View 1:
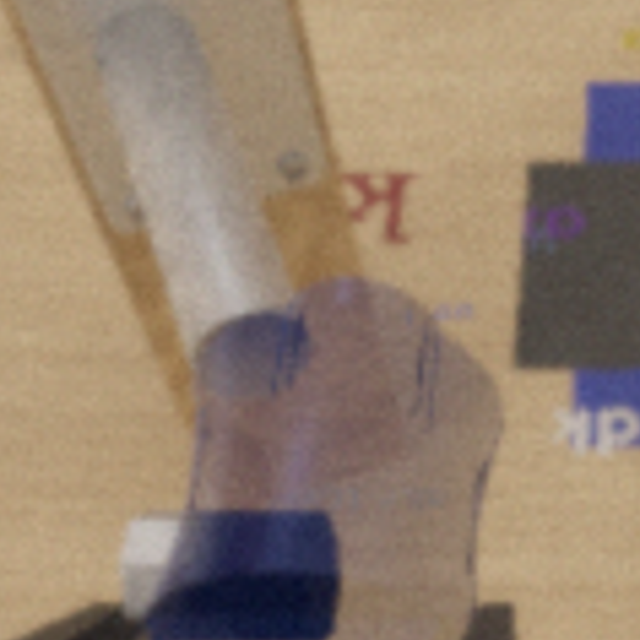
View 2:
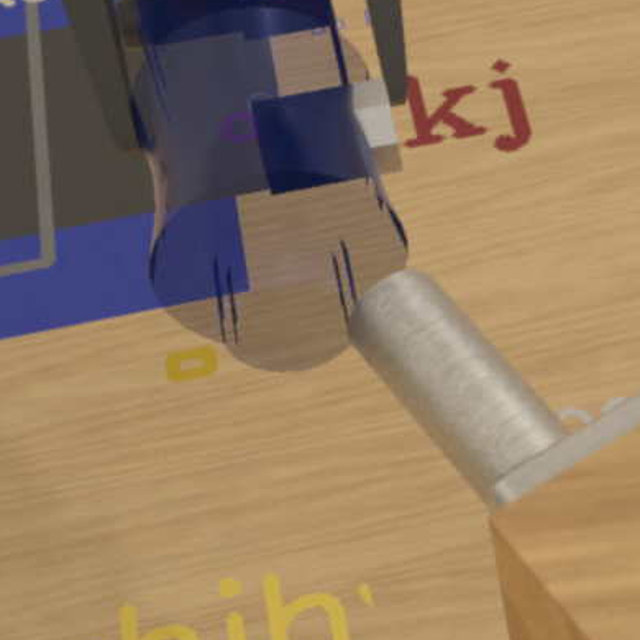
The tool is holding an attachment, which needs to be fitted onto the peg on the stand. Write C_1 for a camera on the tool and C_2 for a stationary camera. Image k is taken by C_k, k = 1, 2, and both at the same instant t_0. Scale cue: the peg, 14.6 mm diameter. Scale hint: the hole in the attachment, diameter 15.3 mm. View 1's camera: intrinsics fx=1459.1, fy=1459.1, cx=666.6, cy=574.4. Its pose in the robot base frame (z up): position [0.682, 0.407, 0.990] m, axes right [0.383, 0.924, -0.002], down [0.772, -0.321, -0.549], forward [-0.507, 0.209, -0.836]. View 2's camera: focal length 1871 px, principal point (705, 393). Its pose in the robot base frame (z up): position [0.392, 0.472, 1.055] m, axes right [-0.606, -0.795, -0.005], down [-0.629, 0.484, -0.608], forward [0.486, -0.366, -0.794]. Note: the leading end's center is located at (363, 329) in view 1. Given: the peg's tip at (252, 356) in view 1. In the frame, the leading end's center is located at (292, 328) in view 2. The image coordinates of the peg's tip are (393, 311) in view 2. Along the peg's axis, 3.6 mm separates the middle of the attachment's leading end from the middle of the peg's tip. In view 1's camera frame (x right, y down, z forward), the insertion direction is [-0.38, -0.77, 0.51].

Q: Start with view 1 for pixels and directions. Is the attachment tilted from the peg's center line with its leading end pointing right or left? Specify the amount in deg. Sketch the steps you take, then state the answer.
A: Leading end at (363, 329)
30 mm back along its center line: (332, 534)
If it were straight, that would be at (438, 516)
The difference has a component of 105.7 px left
At about 9.2 px/mm, that's 105.7 / 9.2 = 11.5 mm
Its back end leans asin(11.5 / 30) = 23° that way, so its leading end points right
Answer: Right, 23°

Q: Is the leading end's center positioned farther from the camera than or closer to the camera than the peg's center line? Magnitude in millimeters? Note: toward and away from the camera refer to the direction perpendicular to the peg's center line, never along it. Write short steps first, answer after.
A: View 1: leading end at (363, 329), peg at (252, 356)
View 2: leading end at (292, 328), peg at (393, 311)
Let g be the gap along the axis, d the offset away from view 1's camera, and s the offset to the right in view 1
s ≈ 13.5 mm
In view 1 it looks 0.6 mm out along the axis: 0.72 g + 0.7 d - 0.04 s = 0.6
In view 2 it looks 7.0 mm out along the axis: 0.8 g - 0.57 d + 0.22 s = 7.0
Solving: g = 3.6 mm, d = -2.1 mm
Answer: Closer, 2.1 mm
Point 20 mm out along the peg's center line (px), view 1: (294, 477)
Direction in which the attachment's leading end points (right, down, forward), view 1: [0.00, -0.84, 0.54]
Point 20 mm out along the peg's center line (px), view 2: (320, 227)
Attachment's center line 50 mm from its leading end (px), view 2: (251, 85)
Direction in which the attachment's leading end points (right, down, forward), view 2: [0.26, 0.76, -0.60]
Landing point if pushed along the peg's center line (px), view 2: (305, 345)
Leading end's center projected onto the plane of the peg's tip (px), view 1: (355, 309)

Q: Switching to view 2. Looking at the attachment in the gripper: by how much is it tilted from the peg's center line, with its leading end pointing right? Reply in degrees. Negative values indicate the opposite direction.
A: -21
